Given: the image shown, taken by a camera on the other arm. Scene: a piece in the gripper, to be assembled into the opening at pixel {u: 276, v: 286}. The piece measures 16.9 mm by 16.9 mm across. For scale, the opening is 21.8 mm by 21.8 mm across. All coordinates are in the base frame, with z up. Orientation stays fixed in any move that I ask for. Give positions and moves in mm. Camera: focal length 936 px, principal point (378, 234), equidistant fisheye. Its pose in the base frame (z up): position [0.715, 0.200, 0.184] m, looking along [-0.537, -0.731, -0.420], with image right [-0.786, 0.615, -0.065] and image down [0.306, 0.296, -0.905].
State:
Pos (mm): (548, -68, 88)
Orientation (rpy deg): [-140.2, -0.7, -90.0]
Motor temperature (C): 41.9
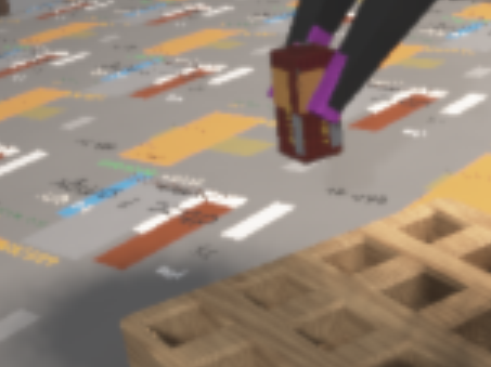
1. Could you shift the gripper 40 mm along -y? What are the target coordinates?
(548, -108, 88)
